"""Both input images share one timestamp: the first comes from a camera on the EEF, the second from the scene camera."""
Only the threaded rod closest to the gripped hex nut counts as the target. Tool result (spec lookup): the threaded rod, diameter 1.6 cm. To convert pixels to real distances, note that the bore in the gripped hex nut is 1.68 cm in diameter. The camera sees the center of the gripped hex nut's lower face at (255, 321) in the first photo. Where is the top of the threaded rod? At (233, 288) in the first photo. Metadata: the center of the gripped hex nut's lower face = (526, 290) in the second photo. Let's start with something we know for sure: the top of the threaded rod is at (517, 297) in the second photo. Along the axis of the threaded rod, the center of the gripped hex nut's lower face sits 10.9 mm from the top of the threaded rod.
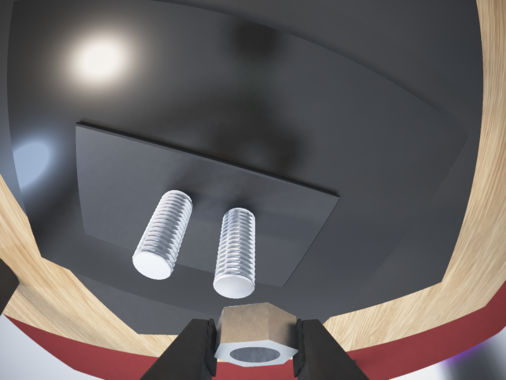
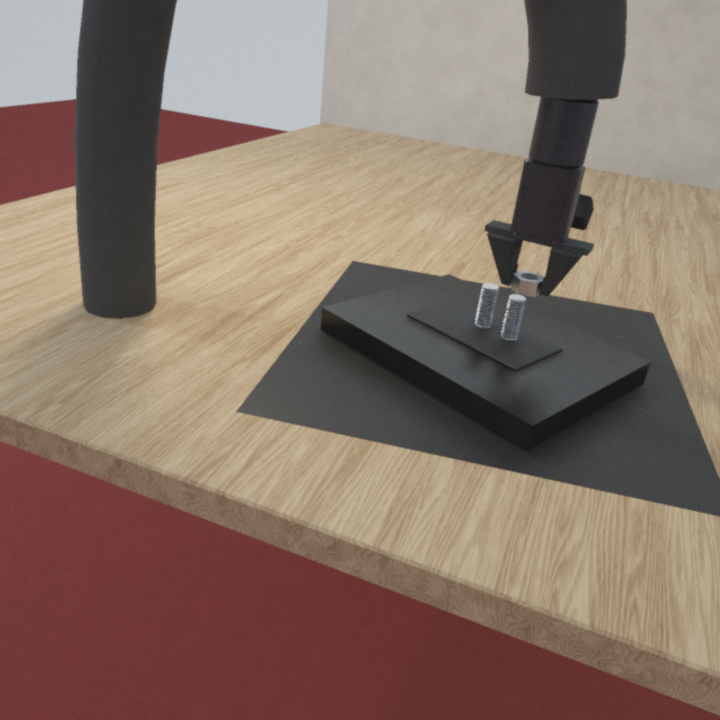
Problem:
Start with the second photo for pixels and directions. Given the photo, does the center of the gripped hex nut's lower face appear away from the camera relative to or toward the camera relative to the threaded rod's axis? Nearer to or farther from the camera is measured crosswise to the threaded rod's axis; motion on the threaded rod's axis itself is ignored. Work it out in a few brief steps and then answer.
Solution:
The second photo: leading end at (526, 290), threaded rod at (517, 297)
The first photo: leading end at (255, 321), threaded rod at (233, 288)
Let g be the gap along the axis, d the offset away from the second photo's camera, and s the offset to the right in the second photo
s ≈ 6.4 mm
In the second photo it looks 7.4 mm out along the axis: 0.94 g + 0.35 d = 7.4
In the first photo it looks 11.9 mm out along the axis: 0.82 g - 0.54 d - 0.19 s = 11.9
Solving: g = 10.8 mm, d = -7.9 mm
So: Toward

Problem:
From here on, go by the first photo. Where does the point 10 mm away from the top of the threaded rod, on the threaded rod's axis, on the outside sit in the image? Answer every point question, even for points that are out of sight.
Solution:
(232, 310)

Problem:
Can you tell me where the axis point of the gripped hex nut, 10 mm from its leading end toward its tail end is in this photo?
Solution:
(255, 346)

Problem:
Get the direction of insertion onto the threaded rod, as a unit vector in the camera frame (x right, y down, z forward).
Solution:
[0.01, -0.54, 0.84]

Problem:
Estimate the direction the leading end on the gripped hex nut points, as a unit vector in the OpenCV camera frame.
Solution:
[0.01, -0.54, 0.84]

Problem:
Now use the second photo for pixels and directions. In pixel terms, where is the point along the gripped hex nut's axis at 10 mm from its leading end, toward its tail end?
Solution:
(529, 280)

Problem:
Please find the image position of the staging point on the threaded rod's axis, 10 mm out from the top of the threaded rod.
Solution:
(519, 287)

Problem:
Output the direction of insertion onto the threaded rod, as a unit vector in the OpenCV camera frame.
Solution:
[-0.10, 0.88, 0.47]

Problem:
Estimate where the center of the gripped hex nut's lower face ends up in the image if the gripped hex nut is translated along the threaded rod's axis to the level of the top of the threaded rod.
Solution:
(524, 301)

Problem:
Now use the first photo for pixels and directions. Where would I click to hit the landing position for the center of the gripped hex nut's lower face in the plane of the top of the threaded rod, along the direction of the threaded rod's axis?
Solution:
(255, 297)

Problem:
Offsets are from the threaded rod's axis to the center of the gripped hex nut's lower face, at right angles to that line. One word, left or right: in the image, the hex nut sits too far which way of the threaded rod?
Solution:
right

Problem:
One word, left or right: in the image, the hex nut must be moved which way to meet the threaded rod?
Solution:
left
